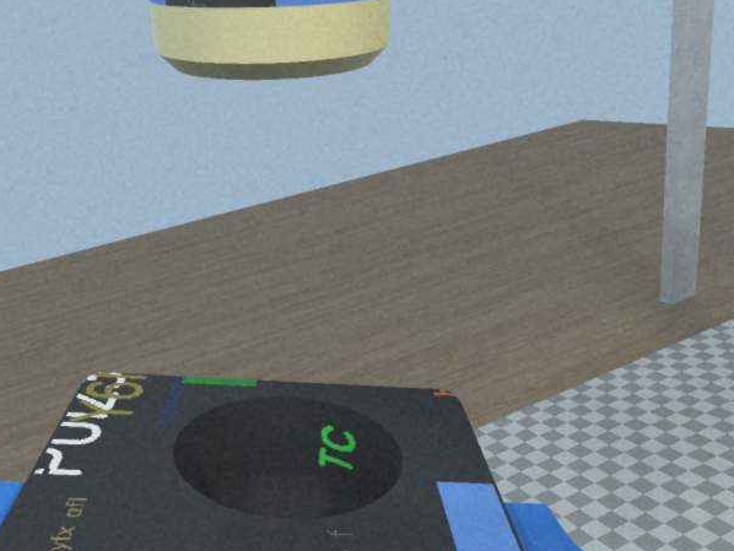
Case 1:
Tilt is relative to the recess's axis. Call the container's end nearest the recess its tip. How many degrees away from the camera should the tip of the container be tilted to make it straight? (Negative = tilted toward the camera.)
-5°
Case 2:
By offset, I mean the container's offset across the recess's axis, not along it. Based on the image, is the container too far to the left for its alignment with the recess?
Yes
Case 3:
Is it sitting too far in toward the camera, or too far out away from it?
Too far out away from it
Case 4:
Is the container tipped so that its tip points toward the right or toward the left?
Its tip points toward the right.
